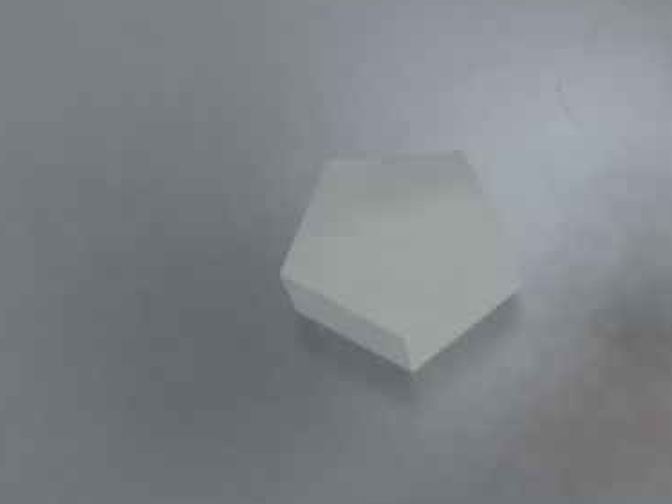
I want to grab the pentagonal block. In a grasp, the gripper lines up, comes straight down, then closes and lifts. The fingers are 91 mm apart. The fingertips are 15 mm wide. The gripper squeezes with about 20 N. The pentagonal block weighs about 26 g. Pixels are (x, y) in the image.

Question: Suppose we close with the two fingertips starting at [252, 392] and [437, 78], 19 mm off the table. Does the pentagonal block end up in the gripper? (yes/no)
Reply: no
